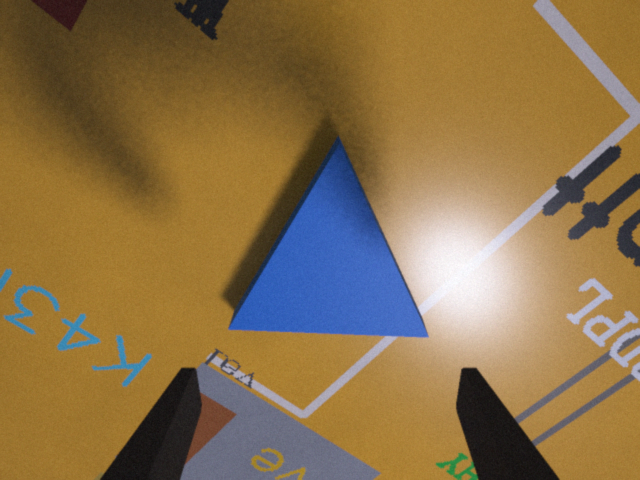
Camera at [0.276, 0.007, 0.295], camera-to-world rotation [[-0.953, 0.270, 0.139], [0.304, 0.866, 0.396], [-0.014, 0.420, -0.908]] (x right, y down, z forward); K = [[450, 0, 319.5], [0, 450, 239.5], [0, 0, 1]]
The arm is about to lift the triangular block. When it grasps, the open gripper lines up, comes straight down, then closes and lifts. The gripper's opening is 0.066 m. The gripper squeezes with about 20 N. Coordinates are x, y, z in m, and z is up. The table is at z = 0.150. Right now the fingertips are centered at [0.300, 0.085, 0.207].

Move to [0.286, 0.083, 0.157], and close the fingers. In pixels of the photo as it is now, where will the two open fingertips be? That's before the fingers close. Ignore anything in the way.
[267, 271] and [456, 270]

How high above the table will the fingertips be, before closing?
0.007 m

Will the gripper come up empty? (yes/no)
yes

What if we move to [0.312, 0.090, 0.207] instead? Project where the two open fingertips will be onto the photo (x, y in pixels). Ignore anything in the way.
[164, 412] and [414, 412]

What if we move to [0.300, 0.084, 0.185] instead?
[216, 332] and [438, 332]

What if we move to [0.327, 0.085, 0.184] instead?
[137, 353] and [350, 353]
